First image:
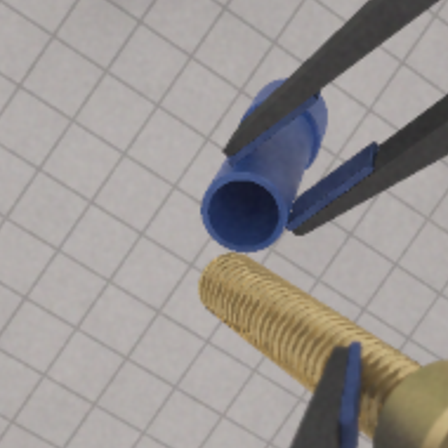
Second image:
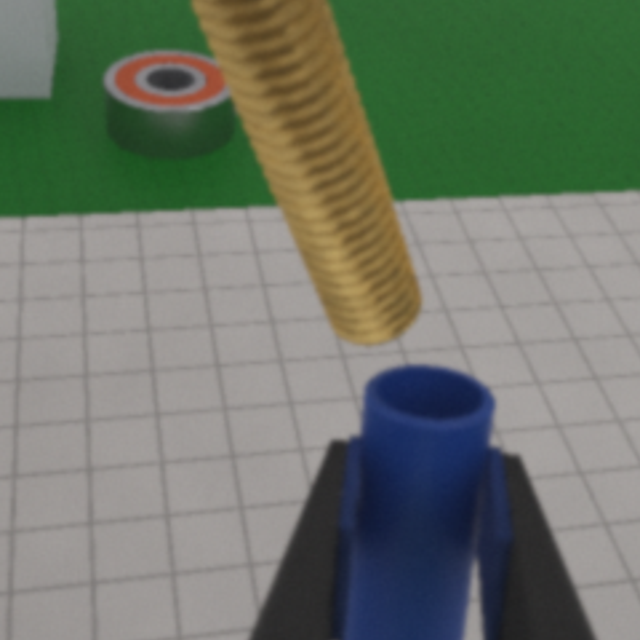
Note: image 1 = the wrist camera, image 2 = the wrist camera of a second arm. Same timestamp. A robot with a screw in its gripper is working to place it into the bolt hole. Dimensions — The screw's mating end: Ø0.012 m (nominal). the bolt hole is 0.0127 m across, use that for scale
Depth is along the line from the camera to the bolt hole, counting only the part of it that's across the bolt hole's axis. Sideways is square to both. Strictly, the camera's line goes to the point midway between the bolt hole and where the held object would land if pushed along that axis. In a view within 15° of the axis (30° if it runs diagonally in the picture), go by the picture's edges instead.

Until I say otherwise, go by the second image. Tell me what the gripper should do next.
Swing the screw's tail end 15.4° to the right and 30.0° away from the viewer, pivoting on its tip. Move the screw 7.4 mm to the right and 8.3 mm toward the viewer. Then push it straight in.
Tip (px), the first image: (228, 283)
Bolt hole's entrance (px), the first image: (243, 213)
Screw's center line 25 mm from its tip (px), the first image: (290, 327)
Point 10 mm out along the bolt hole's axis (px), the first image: (234, 234)
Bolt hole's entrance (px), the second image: (430, 392)
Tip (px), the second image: (376, 308)
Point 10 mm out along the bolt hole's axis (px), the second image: (439, 314)
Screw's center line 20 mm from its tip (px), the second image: (334, 197)
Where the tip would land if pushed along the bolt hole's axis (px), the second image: (372, 355)
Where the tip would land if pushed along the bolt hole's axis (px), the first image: (234, 269)
